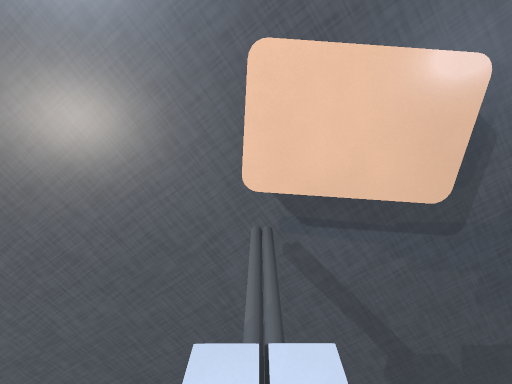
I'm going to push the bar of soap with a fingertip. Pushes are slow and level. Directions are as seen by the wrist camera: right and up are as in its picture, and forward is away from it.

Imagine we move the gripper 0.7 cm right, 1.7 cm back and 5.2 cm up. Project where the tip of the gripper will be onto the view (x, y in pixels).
(278, 127)

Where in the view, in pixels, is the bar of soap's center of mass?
(346, 126)

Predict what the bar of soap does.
It slides, and turns clockwise by about 25° (seen from above).
